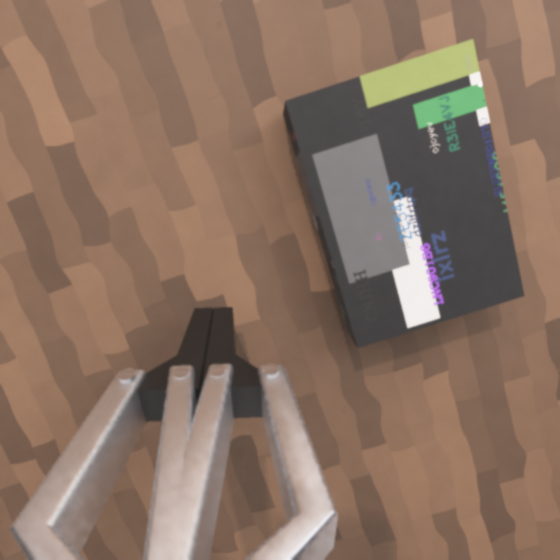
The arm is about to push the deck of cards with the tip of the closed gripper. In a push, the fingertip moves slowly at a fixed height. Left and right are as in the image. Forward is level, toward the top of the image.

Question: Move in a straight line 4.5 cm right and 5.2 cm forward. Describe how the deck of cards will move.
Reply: It slides, and turns clockwise by about 15° (seen from above).

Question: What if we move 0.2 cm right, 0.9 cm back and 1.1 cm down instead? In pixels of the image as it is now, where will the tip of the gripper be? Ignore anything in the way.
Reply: (223, 336)

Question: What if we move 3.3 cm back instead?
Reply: (217, 403)
